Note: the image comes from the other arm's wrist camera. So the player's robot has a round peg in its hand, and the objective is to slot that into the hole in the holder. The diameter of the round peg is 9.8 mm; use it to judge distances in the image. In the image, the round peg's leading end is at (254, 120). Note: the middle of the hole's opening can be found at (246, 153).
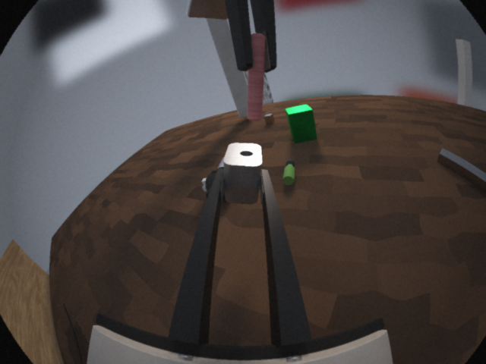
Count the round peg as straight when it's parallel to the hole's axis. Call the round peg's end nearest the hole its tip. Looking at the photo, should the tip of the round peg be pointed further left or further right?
It should be pointed further left.

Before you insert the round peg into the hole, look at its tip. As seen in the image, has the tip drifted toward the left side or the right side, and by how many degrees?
The right side, 2 degrees

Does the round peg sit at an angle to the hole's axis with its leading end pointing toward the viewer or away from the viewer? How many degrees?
1 degree toward
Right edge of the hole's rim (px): (253, 153)
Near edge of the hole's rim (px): (246, 156)
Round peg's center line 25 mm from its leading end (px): (255, 83)
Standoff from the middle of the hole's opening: 2.60 cm
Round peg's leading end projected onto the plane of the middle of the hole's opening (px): (252, 155)
